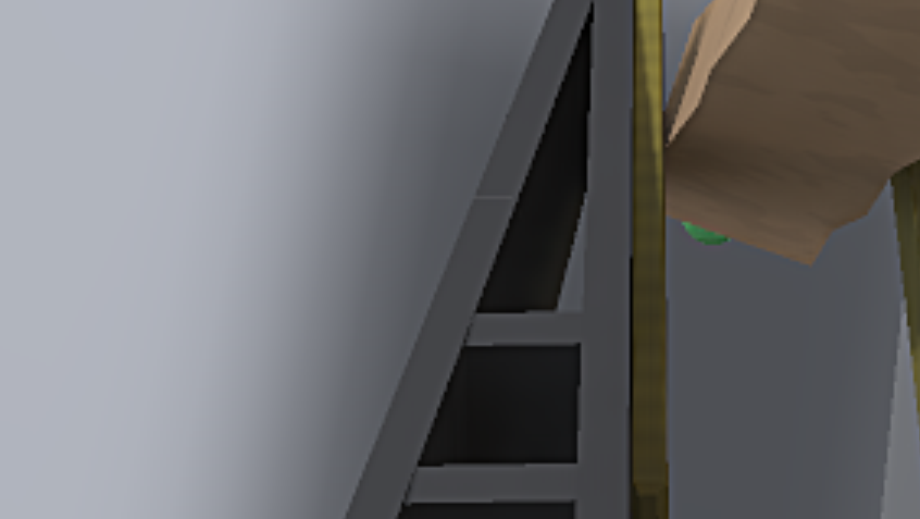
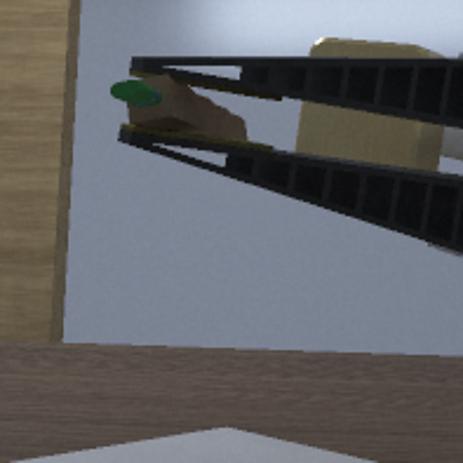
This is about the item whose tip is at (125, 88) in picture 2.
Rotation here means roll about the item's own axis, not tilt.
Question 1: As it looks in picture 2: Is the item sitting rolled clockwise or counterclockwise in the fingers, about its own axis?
Counterclockwise
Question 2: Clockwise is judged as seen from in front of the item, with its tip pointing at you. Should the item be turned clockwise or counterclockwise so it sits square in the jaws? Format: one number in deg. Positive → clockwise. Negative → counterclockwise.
19.3
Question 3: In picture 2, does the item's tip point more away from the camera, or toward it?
Toward
